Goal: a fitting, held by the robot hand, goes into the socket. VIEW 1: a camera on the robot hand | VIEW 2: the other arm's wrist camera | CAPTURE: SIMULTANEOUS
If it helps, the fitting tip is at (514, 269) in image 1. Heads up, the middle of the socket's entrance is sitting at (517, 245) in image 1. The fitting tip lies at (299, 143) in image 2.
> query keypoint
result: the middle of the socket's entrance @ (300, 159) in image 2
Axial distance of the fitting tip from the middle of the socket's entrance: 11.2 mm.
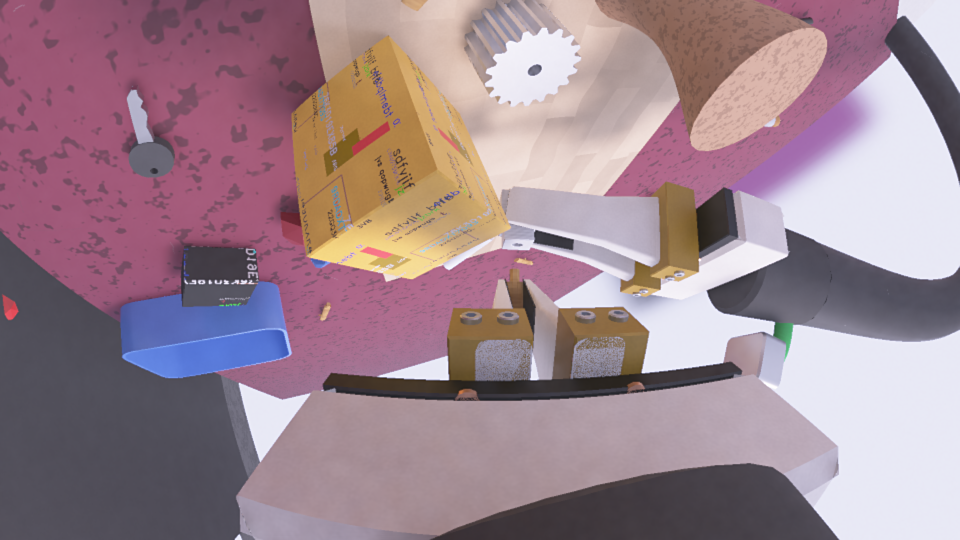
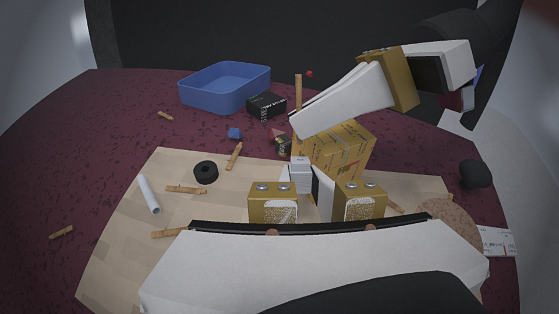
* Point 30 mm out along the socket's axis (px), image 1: (517, 311)
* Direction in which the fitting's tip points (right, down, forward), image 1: [0.01, -0.97, 0.25]
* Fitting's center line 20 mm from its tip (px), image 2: (299, 115)
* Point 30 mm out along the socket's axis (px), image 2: (301, 117)
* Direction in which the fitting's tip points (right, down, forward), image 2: [0.04, 0.93, 0.36]
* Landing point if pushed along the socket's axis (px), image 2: (299, 158)
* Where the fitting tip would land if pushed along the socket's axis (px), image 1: (514, 245)

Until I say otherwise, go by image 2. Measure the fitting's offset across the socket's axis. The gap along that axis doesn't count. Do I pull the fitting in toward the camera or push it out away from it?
Pull it in toward the camera, 1.2 mm.

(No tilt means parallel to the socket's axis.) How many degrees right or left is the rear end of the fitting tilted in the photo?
2° left.

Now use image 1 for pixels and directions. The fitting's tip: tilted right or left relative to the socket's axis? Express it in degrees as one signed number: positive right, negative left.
-1

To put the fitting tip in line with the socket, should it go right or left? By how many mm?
1.3 mm right

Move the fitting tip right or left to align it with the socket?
Right
